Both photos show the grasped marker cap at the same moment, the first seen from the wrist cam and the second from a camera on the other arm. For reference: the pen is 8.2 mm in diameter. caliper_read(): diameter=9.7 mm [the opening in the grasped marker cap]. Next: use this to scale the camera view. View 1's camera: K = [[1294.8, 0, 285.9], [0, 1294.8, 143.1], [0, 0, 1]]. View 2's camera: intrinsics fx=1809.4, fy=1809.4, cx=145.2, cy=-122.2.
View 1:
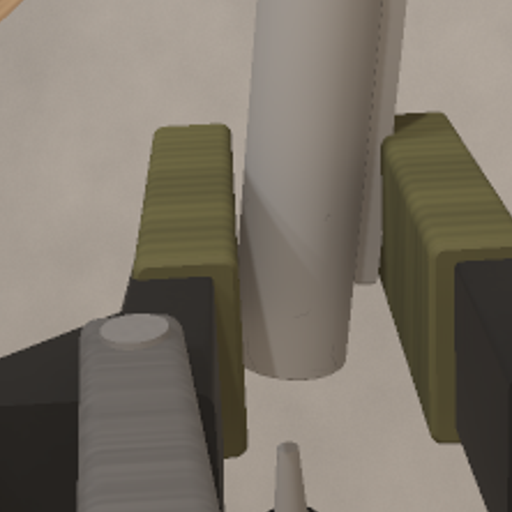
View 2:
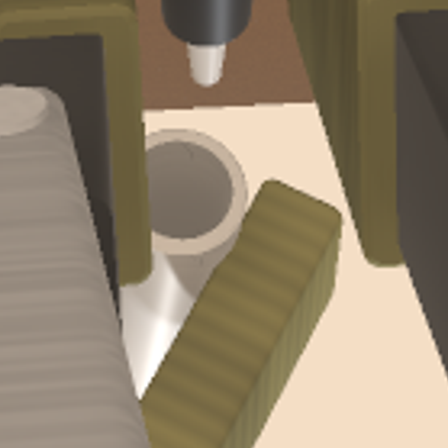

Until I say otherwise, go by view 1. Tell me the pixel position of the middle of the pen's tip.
(287, 447)
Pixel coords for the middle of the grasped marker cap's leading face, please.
(288, 356)
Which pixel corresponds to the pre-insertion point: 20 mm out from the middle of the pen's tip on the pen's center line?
(280, 283)
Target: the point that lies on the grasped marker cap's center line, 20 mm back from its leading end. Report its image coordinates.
(303, 176)
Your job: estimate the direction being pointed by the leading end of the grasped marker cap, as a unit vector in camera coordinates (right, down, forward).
[-0.08, 0.96, 0.26]
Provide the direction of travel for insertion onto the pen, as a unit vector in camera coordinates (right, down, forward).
[0.04, 0.96, 0.29]
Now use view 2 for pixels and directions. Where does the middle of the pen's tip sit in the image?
(206, 73)
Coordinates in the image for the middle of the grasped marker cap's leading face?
(180, 189)
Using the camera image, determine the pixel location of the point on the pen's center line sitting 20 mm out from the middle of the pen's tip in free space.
(205, 186)
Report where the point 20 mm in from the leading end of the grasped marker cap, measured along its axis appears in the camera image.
(162, 271)
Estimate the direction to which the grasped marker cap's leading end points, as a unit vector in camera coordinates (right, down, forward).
[0.07, -0.55, -0.83]
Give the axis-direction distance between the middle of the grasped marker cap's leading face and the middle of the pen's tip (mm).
13.5
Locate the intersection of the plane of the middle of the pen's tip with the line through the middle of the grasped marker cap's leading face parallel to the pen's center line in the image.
(178, 111)
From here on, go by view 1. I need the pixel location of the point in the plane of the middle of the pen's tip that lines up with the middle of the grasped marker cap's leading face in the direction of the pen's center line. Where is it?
(292, 468)
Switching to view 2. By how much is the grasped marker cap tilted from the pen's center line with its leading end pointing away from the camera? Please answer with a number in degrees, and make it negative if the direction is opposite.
-4.7
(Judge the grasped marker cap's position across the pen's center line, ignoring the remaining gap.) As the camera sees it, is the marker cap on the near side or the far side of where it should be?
the near side
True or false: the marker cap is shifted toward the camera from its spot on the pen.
True
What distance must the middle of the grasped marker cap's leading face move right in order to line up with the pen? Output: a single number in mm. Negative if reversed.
+2.4
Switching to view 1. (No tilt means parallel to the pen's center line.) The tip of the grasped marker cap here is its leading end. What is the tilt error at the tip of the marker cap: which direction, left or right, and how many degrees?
Left, 7.0°
